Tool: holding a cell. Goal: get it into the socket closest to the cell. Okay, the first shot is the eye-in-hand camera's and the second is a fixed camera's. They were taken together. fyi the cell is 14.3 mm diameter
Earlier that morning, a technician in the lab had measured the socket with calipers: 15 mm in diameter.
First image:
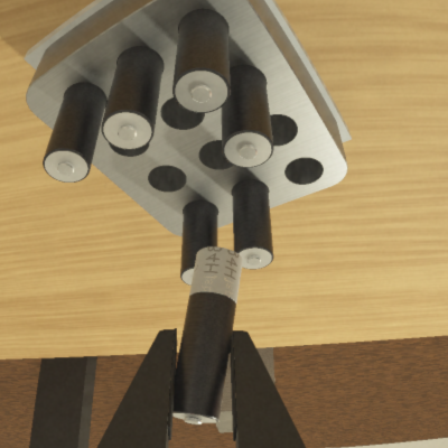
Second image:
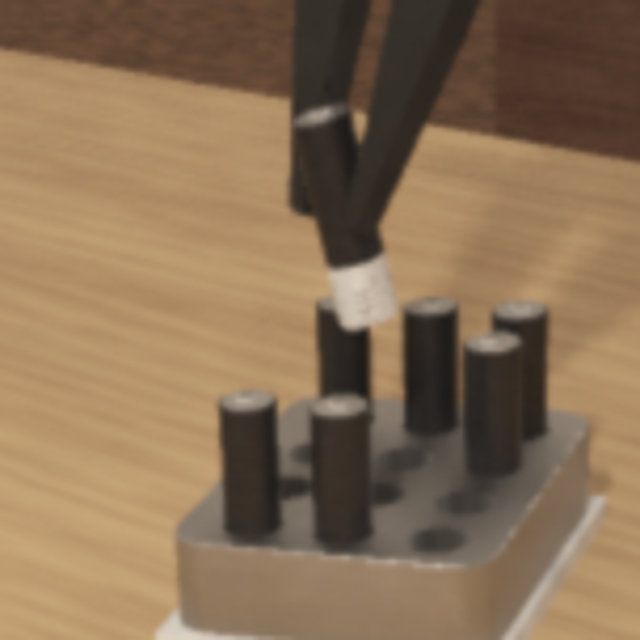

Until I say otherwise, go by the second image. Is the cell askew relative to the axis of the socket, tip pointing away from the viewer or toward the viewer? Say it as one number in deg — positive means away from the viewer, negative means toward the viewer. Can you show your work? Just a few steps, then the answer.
If it were straight, the cell would be seen about 71° from end-on
It's seen about 72° from end-on
Its rear end leans 72 - 71 = 1° away from the viewer, so its tip points toward the viewer
Final answer: -1
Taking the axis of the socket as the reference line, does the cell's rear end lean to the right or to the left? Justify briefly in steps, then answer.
Tip at (370, 317)
50 mm back along its center line: (320, 114)
If it were straight, that would be at (365, 107)
The difference has a component of 44.6 px to the left
At about 4.37 px/mm, that's 44.6 / 4.37 = 10.2 mm
Its rear end leans asin(10.2 / 50) = 12° that way, so its tip points to the right
Final answer: Left
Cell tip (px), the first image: (219, 257)
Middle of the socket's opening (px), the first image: (219, 155)
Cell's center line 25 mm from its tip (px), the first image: (207, 333)
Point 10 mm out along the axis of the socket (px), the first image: (219, 174)
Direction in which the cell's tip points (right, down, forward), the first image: [0.15, -0.93, 0.35]
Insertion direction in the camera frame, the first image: [0.00, -0.88, 0.48]
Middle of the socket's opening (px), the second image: (374, 494)
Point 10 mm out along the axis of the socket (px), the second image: (373, 457)
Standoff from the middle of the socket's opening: 45.8 mm
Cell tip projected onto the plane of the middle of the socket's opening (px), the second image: (374, 495)
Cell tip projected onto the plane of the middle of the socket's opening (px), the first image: (219, 155)
